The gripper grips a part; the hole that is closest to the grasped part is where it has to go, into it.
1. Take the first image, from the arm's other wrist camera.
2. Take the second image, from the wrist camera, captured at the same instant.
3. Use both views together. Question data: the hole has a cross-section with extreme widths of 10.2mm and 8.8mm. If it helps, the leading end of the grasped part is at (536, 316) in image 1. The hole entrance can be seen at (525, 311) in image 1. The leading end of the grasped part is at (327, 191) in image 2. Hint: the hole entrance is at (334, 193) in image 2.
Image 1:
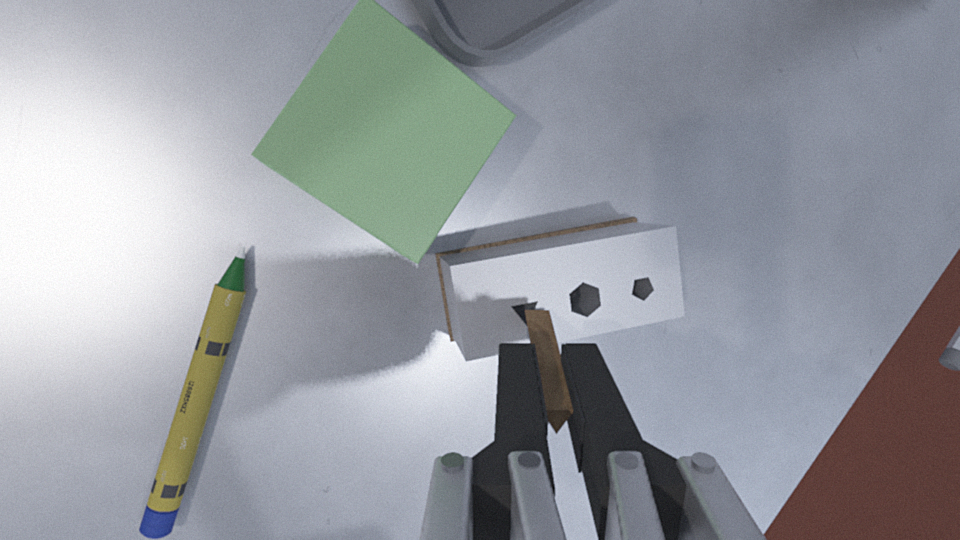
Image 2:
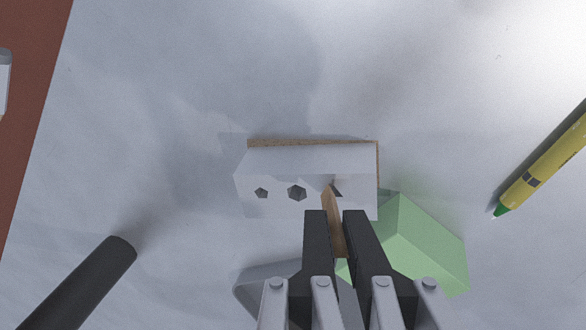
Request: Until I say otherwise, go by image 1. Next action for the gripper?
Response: Swing the part's back end 11° right and 13° up in the image, pivoting on its leading end. Roll it 8° counterclockwise, as seen from its back end. Move the part 3.8 mm left and 1.6 mm up in the image. Then guide it straight in.
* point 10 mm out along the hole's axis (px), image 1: (533, 317)
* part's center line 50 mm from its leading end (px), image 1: (553, 396)
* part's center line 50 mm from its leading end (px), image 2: (337, 240)
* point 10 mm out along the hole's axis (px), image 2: (332, 204)
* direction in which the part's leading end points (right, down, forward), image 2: [0.00, -0.35, 0.94]
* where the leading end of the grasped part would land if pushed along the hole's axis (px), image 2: (328, 190)
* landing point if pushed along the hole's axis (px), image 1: (535, 315)
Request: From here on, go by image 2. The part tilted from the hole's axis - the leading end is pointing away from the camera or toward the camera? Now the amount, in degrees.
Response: away, 14°
